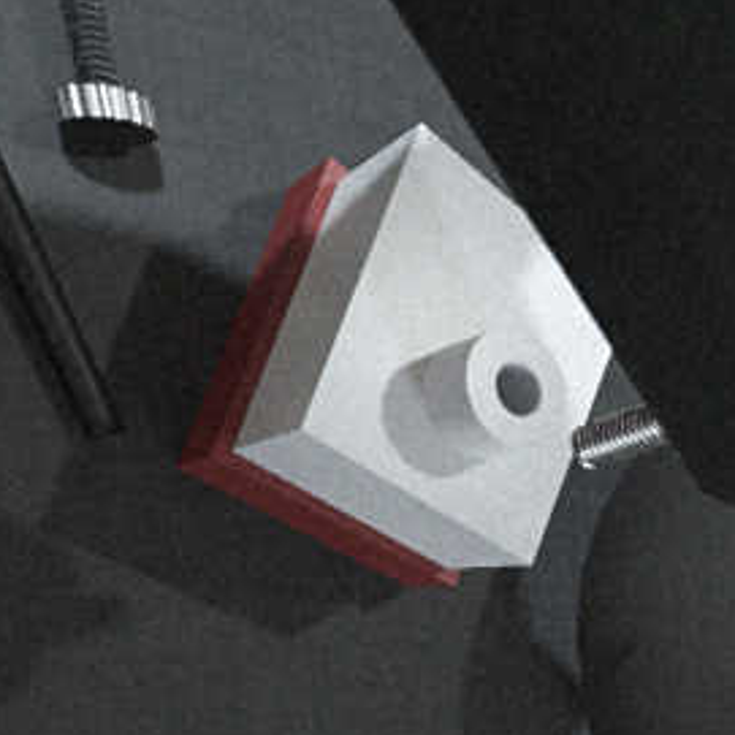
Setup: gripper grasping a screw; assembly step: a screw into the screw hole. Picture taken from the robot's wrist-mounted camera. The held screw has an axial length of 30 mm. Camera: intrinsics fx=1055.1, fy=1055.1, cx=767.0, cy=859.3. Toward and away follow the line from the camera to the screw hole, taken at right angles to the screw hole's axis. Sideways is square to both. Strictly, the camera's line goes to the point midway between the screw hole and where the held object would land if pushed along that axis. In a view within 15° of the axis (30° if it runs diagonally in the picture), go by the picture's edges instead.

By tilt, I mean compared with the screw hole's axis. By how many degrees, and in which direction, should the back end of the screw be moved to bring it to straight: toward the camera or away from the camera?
6°, toward the camera
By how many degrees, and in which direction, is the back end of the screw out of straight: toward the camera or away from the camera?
6°, away from the camera
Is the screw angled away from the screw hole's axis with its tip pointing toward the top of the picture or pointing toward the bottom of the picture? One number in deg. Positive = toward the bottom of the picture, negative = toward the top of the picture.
5
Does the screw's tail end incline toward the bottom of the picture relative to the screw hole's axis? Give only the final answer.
no
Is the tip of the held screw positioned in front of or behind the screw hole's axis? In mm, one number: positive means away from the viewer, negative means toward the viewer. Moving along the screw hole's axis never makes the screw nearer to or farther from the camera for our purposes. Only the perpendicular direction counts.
-3
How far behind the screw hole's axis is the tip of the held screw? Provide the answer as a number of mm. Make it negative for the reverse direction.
-3
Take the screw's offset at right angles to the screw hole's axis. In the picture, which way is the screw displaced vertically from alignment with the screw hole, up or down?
Down
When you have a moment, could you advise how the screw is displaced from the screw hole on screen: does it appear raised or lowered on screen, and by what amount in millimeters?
Lowered, 6 mm
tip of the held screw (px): x=585, y=446
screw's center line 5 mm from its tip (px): x=619, y=435
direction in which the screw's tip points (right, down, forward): [-0.73, -0.06, 0.68]
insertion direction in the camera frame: [-0.68, -0.18, 0.71]
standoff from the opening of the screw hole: 14 mm
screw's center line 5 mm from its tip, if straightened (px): x=616, y=441
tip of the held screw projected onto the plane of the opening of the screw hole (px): x=510, y=460
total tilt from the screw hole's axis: 7°
